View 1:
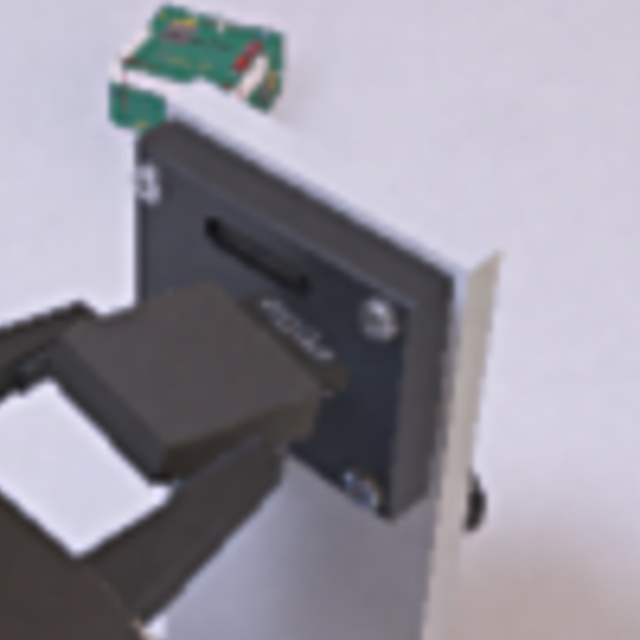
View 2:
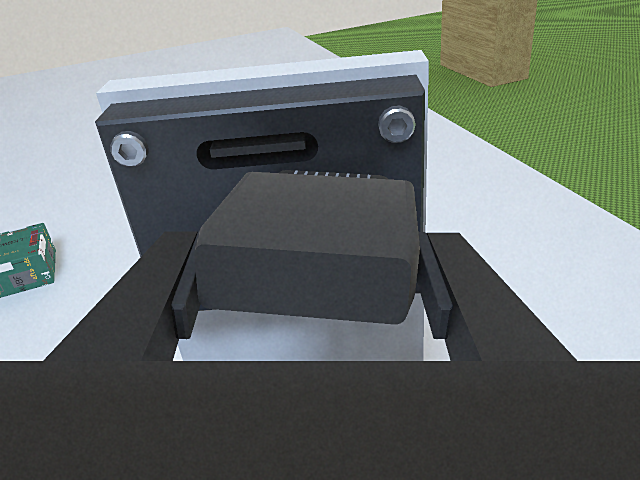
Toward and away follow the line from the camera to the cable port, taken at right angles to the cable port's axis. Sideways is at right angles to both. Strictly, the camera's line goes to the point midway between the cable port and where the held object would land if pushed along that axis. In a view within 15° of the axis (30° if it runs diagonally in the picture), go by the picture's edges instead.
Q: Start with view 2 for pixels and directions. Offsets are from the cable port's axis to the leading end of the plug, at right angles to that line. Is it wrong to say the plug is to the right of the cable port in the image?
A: No

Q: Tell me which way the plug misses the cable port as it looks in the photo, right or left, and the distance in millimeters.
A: Right, 15 millimeters

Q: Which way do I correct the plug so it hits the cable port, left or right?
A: left

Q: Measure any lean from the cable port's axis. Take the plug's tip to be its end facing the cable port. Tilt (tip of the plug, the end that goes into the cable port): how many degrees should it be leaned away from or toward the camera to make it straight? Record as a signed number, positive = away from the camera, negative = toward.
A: -8.4°

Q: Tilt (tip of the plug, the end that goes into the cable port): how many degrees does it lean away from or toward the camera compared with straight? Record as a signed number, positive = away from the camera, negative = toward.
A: 8.4°

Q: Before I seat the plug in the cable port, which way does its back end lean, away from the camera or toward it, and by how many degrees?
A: Toward the camera, by 8.4 degrees.

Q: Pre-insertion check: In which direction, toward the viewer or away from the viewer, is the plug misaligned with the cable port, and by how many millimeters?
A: Away from the viewer, 5 mm

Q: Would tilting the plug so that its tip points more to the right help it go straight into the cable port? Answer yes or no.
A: no

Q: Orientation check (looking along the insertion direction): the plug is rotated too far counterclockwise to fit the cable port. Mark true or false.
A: False

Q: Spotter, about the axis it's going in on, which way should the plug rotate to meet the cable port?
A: Counterclockwise
